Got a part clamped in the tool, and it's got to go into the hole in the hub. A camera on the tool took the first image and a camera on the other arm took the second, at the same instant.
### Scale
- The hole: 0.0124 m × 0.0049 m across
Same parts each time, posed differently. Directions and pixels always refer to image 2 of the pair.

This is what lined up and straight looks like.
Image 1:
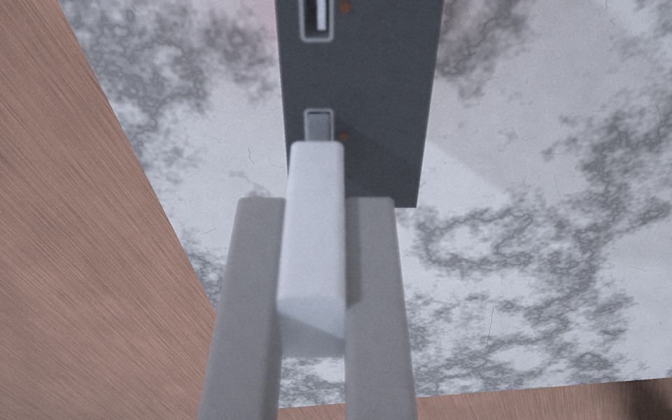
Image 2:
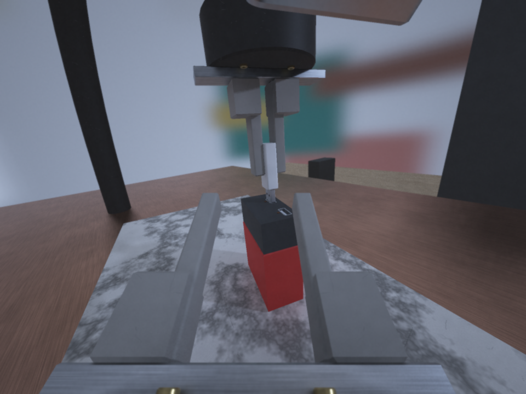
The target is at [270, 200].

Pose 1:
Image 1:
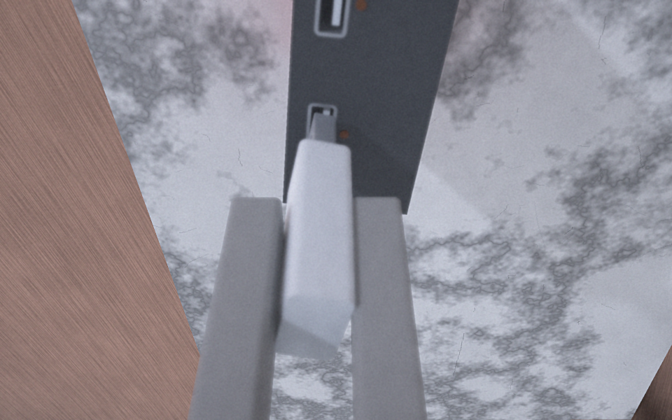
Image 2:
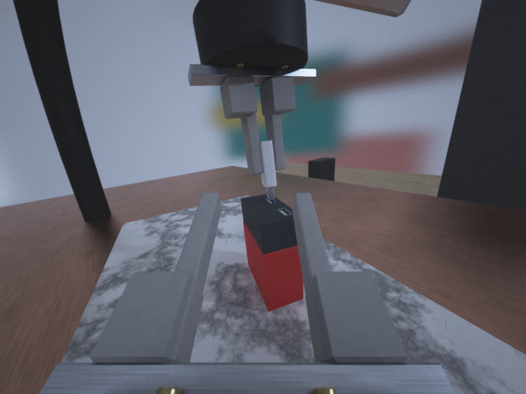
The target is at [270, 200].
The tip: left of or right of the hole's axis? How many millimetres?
0 mm
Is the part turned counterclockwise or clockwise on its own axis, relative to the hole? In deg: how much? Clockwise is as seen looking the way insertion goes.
Clockwise, 7 deg
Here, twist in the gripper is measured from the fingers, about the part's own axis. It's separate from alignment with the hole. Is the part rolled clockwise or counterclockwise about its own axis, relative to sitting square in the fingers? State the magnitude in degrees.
Clockwise, 13 deg
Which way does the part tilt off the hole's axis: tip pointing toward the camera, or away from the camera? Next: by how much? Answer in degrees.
Toward, 2 deg

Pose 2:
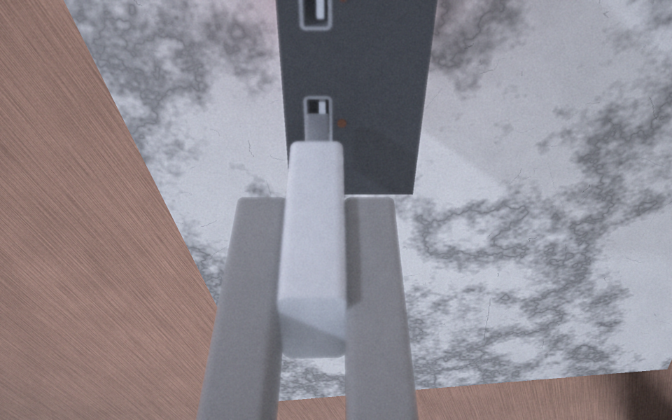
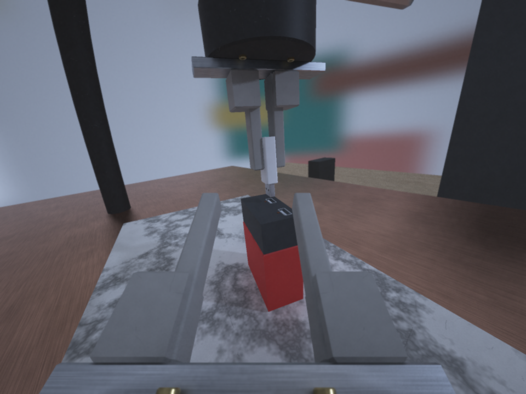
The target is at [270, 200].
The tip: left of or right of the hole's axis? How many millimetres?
0 mm
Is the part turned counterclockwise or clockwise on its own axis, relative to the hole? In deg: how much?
0 deg
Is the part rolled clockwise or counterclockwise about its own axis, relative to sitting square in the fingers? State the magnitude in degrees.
0 deg
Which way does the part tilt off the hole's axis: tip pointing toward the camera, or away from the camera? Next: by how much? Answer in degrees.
0 deg

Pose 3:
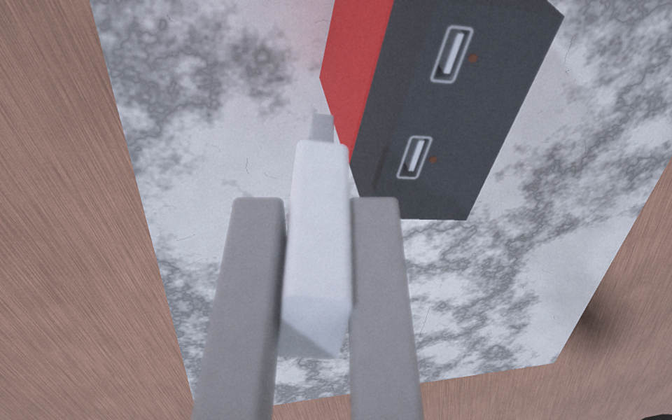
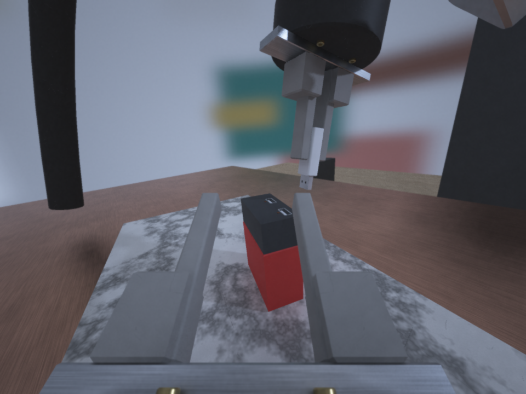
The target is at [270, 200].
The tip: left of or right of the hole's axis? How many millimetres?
Right, 31 mm
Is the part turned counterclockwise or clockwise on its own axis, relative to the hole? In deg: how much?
Counterclockwise, 3 deg
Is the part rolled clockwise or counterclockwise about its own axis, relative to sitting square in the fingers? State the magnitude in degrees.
Clockwise, 8 deg
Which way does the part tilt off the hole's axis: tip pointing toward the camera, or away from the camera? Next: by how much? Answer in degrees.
Toward, 6 deg

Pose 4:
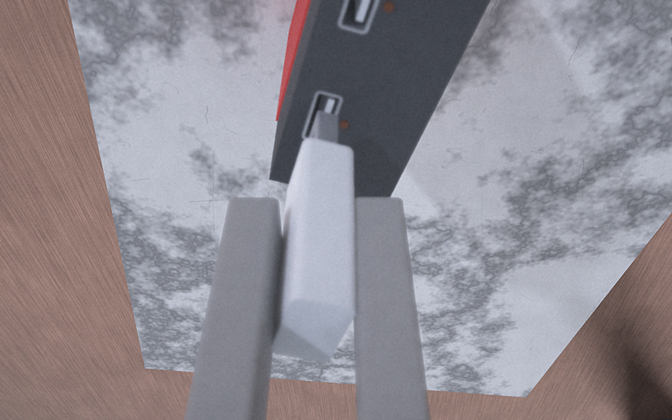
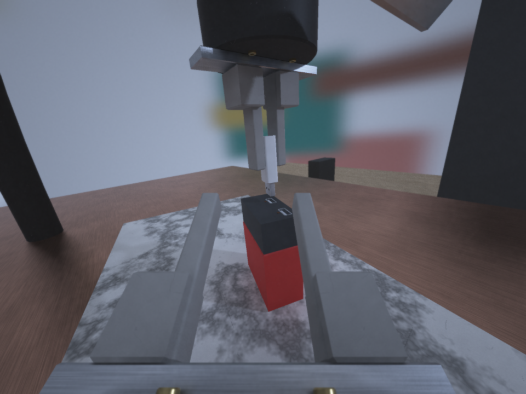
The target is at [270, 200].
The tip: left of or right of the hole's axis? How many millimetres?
0 mm
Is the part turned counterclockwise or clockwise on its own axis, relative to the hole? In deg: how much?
0 deg
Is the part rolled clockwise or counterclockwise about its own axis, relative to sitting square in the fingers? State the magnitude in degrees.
Clockwise, 17 deg
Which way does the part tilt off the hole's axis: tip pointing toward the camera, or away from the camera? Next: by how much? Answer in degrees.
0 deg

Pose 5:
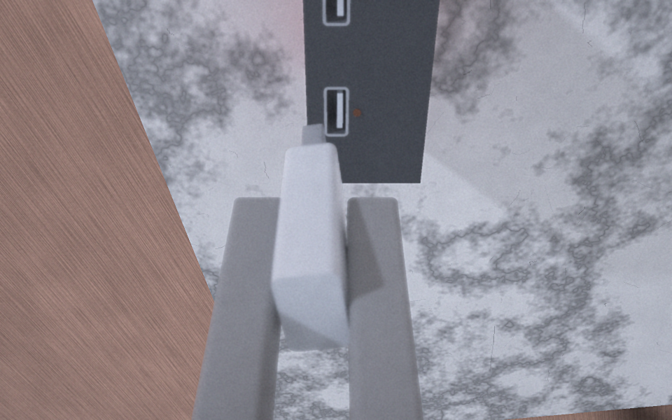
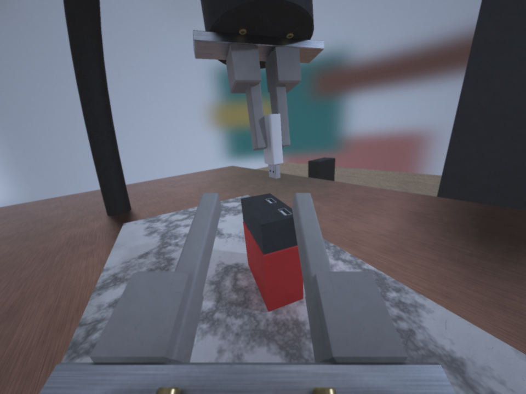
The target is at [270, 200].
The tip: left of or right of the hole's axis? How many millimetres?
Right, 5 mm
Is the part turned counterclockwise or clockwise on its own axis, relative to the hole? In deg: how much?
Counterclockwise, 8 deg
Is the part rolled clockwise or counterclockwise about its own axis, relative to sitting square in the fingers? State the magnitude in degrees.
Counterclockwise, 8 deg
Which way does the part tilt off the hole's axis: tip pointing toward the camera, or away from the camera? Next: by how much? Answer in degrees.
Away, 1 deg
